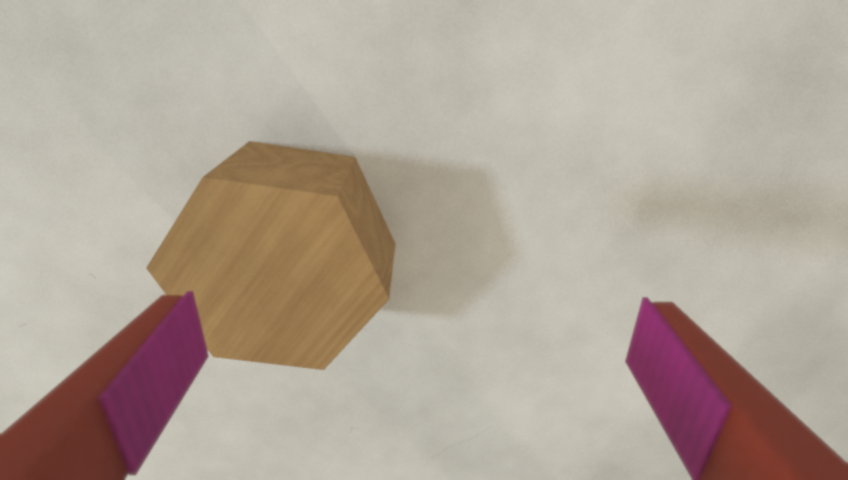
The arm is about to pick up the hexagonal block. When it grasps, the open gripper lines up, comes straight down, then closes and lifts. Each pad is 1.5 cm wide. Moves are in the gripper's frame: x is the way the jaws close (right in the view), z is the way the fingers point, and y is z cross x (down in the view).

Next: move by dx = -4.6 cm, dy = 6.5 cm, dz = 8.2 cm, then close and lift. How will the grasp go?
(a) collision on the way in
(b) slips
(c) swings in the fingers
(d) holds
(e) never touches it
b
